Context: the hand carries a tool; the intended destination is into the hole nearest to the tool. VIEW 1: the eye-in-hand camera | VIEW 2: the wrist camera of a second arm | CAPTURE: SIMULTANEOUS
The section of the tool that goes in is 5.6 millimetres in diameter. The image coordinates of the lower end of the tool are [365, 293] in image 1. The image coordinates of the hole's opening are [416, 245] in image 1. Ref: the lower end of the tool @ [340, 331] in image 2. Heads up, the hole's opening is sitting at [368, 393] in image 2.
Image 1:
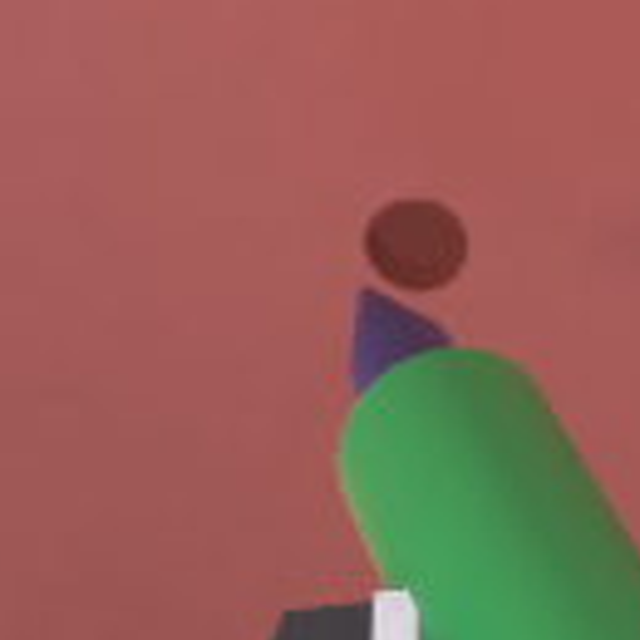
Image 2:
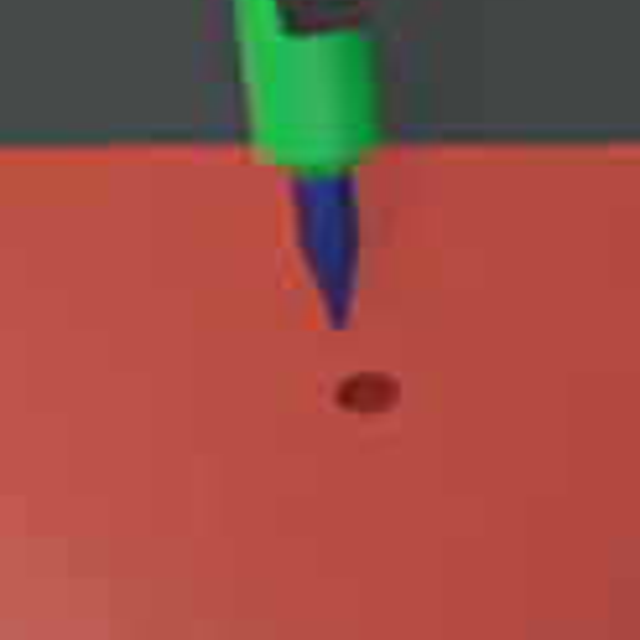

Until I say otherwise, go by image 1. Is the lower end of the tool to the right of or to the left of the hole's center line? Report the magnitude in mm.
Left, 2.1 mm
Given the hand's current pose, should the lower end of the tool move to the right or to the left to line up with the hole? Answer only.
Right
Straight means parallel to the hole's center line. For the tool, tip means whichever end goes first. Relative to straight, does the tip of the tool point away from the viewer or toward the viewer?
away
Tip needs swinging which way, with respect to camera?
Toward the camera.
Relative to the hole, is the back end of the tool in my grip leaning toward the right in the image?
Yes
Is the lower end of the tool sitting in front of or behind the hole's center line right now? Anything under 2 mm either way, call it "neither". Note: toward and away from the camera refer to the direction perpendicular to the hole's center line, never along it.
neither
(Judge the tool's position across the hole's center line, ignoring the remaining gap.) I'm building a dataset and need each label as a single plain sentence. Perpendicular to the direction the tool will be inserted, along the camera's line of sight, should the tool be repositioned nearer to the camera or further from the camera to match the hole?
It should be repositioned further from the camera.
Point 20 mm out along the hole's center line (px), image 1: [369, 431]
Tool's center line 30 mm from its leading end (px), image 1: [517, 584]
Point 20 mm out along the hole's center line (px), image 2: [349, 222]
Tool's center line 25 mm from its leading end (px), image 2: [306, 60]
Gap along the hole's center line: 8.9 mm
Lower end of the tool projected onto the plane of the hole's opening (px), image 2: [349, 406]
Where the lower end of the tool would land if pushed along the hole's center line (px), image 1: [386, 217]
